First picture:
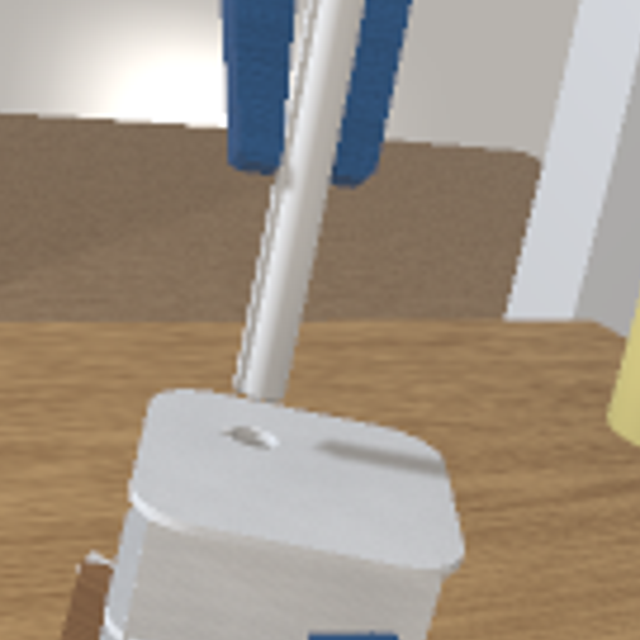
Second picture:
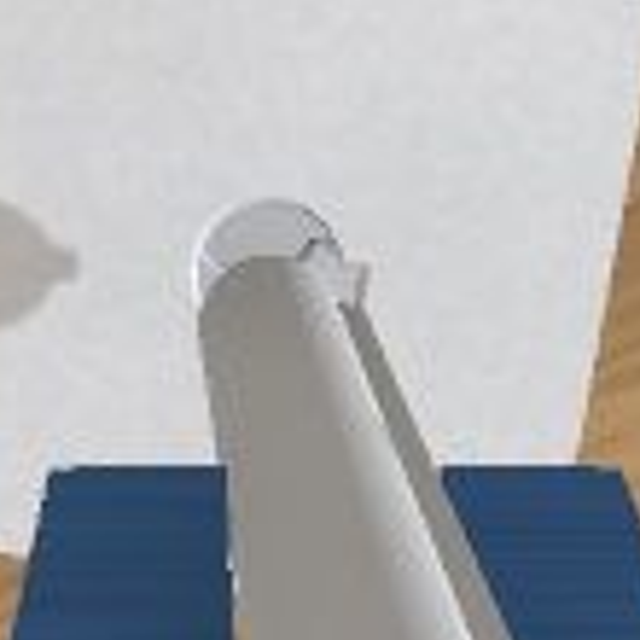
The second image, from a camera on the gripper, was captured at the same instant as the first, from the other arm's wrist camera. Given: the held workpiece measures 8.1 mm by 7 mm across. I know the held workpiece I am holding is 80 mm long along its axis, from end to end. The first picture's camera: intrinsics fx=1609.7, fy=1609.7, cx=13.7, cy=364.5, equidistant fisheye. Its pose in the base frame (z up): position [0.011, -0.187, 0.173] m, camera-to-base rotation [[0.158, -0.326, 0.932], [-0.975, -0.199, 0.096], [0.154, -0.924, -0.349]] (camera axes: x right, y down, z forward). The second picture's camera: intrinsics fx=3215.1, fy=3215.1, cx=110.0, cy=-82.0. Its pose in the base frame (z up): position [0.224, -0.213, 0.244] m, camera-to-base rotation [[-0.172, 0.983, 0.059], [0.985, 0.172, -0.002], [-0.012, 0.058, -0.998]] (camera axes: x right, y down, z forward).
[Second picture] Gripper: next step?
Twist the held workpiece 10° clockwise, as seen from its tail end. Shift the held workpiece 1.3 mm up in the image. Then guide it straight in.
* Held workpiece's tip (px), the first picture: x=262, y=394
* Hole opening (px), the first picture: x=253, y=437
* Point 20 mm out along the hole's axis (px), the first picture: x=279, y=319
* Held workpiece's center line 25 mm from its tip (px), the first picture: x=293, y=244
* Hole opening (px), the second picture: x=267, y=274
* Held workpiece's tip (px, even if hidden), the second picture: x=268, y=324
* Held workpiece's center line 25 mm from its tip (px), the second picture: x=298, y=433
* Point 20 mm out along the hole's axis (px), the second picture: x=284, y=349
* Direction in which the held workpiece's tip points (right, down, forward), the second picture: [0.00, -0.06, 1.00]
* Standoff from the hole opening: 6.9 mm
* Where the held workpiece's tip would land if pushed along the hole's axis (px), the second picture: x=263, y=299
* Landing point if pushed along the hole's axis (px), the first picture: x=253, y=434
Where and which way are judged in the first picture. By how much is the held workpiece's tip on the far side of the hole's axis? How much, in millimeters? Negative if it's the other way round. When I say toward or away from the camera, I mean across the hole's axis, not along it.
1.3
